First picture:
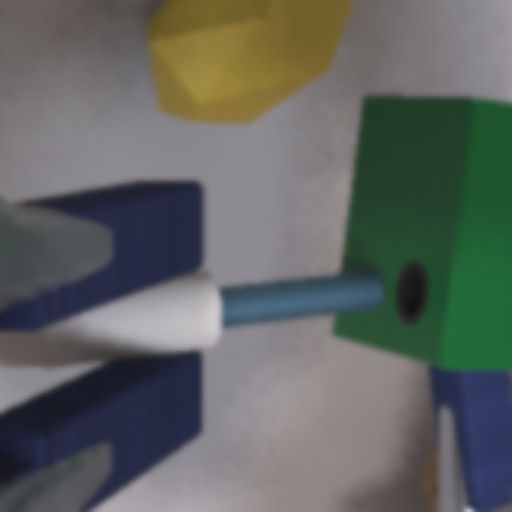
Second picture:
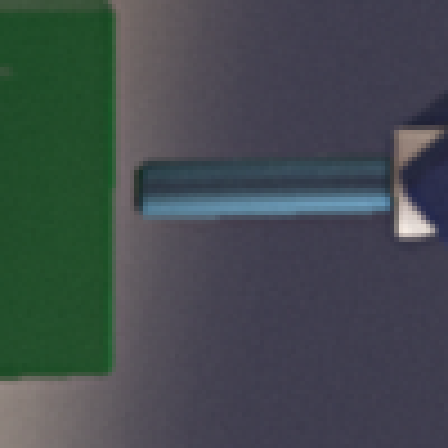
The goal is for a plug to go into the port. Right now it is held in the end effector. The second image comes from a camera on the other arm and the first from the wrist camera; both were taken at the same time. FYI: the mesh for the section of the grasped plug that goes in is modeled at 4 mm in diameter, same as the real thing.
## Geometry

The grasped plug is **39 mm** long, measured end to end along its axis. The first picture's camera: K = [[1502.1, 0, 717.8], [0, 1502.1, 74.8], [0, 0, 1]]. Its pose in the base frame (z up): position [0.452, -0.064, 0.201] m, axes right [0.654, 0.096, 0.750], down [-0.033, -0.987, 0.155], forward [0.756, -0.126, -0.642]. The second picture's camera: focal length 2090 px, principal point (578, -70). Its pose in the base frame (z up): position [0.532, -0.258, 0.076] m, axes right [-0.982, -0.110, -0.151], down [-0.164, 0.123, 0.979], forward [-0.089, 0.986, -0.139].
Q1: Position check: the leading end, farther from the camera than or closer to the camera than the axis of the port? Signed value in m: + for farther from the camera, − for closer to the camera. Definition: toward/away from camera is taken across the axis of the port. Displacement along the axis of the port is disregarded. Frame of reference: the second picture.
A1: -0.0008
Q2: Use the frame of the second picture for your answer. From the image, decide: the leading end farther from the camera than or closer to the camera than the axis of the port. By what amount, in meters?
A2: Closer, 0.0008 m
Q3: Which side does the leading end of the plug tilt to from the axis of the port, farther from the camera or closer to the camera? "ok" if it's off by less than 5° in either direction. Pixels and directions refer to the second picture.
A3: Farther
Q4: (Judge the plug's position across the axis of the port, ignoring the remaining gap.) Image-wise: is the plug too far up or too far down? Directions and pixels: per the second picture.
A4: Too far up
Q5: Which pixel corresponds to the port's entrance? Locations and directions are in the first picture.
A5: (412, 292)
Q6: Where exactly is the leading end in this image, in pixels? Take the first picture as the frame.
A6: (379, 289)
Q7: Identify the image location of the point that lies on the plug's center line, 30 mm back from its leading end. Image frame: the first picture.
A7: (76, 324)
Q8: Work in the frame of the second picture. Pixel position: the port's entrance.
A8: (110, 244)
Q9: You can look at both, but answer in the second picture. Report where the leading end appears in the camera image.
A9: (136, 189)
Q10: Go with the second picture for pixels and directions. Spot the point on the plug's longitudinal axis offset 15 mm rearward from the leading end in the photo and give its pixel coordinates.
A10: (353, 183)
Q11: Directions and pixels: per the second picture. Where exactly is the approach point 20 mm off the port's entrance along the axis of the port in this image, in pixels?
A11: (396, 236)
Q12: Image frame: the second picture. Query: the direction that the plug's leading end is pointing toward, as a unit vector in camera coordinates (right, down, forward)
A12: [-1.00, 0.02, -0.10]
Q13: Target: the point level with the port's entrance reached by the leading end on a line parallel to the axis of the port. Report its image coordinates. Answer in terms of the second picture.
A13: (111, 189)
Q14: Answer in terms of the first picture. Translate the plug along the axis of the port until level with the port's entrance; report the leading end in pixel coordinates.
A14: (393, 289)
